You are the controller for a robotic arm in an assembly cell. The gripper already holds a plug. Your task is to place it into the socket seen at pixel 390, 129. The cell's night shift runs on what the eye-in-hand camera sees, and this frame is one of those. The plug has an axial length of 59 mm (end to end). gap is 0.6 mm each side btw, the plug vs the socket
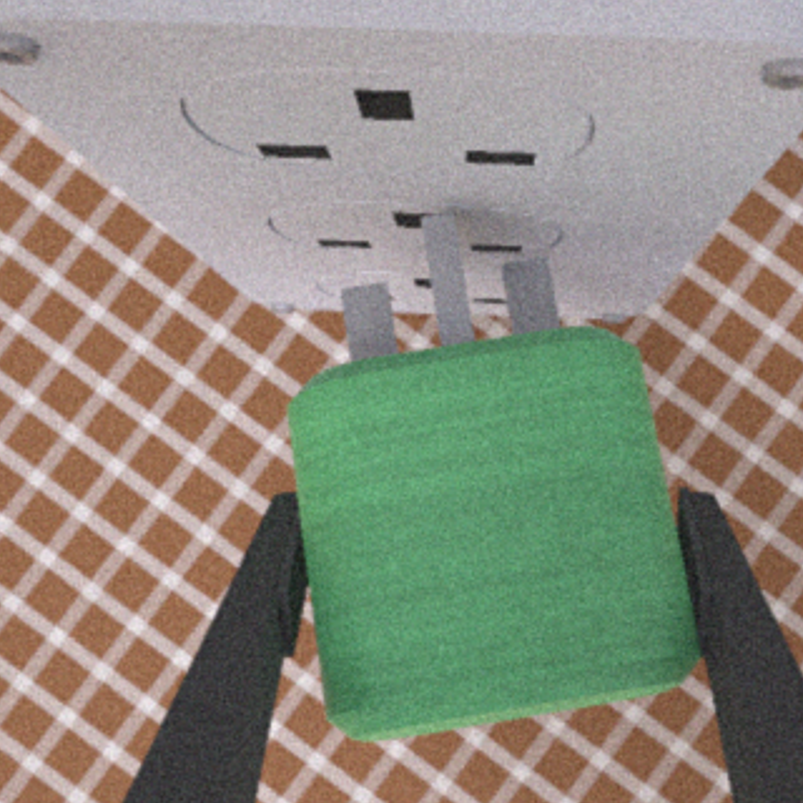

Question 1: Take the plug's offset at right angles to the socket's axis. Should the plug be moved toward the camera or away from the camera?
toward the camera

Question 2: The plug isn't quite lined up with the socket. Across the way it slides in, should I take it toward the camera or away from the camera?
toward

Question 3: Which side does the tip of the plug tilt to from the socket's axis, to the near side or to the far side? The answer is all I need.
far side

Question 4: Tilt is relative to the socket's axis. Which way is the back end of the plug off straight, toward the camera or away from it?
Toward the camera, by 12°.

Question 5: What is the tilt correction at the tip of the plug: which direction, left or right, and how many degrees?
Right, 10°

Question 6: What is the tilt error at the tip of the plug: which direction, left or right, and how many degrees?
Left, 10°
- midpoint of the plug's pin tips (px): x=441, y=249
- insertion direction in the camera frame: [0.03, -1.00, 0.06]
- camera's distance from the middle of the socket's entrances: 13.0 cm
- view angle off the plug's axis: 67°
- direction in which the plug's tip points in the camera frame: [-0.16, -0.95, 0.26]
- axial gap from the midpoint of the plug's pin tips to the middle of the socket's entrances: 4.3 mm
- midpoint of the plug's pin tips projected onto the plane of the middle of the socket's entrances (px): x=442, y=216
